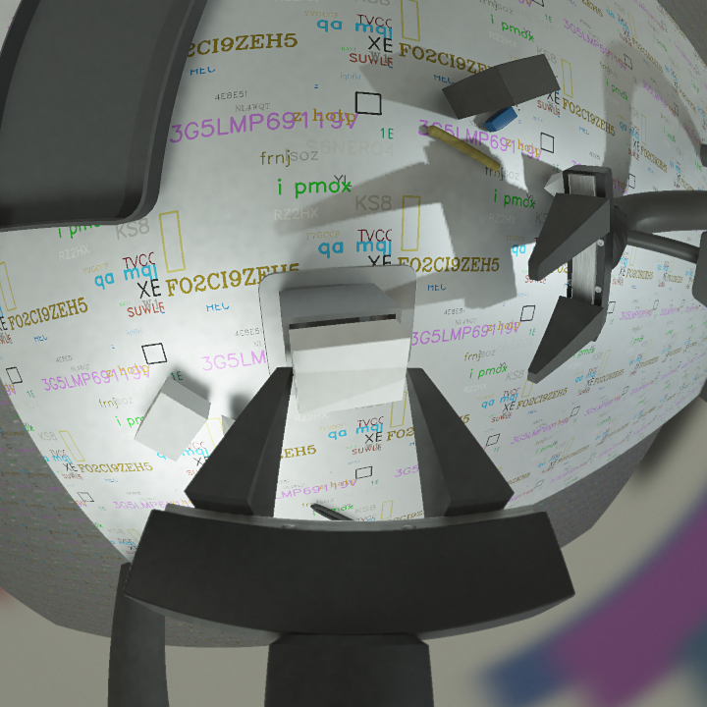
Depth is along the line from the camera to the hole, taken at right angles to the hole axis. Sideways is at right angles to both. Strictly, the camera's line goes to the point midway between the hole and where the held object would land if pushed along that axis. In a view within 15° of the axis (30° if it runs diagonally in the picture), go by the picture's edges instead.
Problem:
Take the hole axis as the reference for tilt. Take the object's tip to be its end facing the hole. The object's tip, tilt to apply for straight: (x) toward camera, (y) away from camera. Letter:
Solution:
y
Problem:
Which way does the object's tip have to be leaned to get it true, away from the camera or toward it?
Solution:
Away
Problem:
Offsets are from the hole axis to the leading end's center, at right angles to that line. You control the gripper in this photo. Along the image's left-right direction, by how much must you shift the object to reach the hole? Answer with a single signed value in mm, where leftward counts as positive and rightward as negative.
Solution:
-1.2 mm
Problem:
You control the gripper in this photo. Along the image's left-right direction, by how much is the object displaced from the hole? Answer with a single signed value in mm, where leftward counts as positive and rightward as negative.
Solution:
+1.2 mm
